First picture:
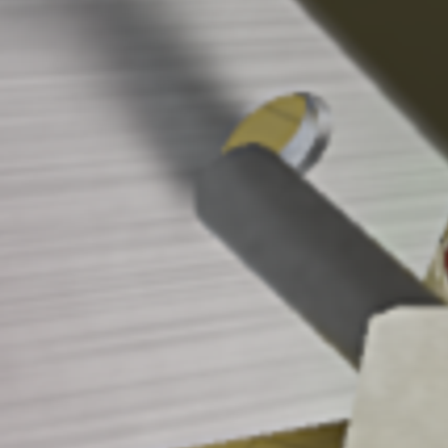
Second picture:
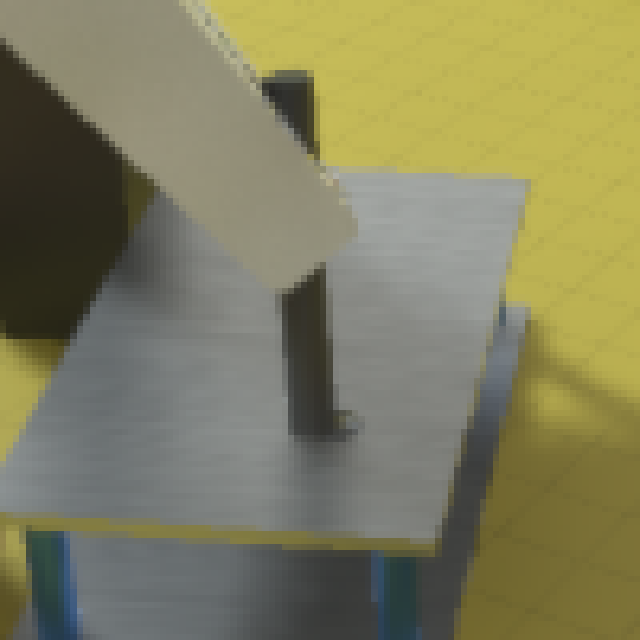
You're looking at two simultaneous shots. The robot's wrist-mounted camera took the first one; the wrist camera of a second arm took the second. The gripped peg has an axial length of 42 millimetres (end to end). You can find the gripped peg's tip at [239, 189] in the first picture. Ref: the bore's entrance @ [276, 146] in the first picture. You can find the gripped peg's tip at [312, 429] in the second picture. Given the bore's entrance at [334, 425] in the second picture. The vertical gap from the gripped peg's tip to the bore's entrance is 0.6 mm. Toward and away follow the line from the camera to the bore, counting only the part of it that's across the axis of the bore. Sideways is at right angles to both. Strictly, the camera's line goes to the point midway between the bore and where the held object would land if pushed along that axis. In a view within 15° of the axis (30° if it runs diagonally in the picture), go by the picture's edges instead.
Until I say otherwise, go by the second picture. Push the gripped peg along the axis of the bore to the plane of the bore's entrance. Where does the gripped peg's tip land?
[313, 433]
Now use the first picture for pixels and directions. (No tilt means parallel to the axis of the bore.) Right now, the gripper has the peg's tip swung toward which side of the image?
Left
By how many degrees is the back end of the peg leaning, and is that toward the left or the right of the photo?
4.9°, toward the right.
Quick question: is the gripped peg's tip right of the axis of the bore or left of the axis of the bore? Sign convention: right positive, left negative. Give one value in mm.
-3
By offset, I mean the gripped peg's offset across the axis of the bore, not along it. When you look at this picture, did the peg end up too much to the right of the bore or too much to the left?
left
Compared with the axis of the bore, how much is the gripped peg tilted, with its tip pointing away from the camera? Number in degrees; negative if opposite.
7.8
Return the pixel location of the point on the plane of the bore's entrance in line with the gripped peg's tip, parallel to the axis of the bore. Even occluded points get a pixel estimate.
[233, 182]
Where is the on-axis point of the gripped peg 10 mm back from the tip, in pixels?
[339, 280]
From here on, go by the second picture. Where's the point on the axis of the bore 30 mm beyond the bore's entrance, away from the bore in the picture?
[321, 195]
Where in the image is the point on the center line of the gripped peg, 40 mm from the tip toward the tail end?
[289, 94]
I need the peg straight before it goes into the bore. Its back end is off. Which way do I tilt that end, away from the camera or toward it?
Toward the camera.
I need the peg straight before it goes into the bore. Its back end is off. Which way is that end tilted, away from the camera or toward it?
Away from the camera.
